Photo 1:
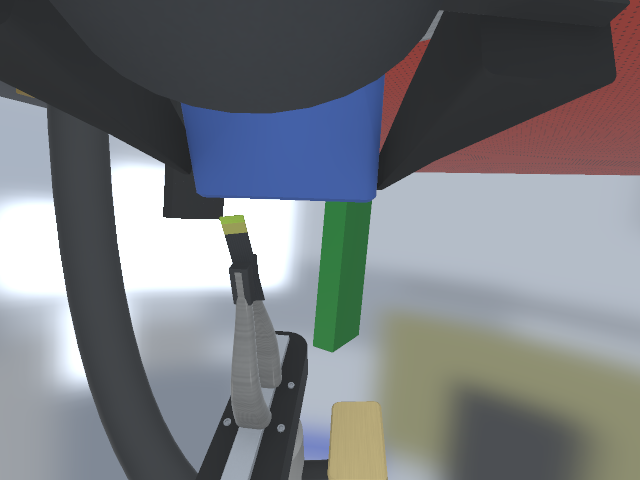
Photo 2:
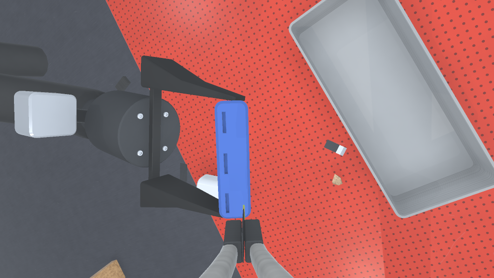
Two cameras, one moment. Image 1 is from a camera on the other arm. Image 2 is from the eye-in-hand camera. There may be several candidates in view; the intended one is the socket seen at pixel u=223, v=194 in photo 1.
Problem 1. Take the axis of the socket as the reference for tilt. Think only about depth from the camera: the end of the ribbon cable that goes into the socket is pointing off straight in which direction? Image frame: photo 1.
Away from the camera
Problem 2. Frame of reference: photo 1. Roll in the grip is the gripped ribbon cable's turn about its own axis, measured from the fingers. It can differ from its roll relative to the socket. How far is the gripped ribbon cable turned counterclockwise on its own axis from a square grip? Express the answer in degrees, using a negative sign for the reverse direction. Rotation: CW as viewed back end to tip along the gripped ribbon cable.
0
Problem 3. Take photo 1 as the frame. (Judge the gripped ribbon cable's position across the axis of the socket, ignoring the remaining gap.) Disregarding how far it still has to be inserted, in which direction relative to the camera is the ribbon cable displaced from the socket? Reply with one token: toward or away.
away
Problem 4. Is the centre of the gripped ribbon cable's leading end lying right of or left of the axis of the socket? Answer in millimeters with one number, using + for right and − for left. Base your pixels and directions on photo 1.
2.5
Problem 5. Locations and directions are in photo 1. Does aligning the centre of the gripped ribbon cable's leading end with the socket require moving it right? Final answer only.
No
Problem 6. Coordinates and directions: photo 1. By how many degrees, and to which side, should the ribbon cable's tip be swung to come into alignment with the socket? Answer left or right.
7 degrees, right
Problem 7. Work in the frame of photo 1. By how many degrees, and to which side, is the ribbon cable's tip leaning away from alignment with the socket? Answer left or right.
7 degrees, left
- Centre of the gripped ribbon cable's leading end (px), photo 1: [231, 215]
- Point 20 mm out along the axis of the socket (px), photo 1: [228, 232]
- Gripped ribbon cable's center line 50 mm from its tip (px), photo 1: [252, 295]
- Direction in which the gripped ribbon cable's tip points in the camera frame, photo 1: [-0.15, -0.91, -0.39]
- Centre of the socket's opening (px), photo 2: [227, 203]
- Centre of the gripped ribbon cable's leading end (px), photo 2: [244, 215]
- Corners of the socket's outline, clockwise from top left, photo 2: [225, 193], [228, 193], [229, 213], [226, 213]
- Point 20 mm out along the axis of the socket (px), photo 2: [226, 215]
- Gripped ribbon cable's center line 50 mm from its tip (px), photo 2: [242, 244]
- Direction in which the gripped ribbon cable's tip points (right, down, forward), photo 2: [0.00, 0.01, 1.00]
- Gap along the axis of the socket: 15.5 mm
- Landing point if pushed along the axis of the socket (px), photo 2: [243, 205]
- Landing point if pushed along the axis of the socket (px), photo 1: [227, 187]
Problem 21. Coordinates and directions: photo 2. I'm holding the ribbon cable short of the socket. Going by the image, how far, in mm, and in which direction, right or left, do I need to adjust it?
11.6 mm, left
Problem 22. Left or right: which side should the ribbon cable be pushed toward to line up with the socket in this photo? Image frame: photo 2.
left
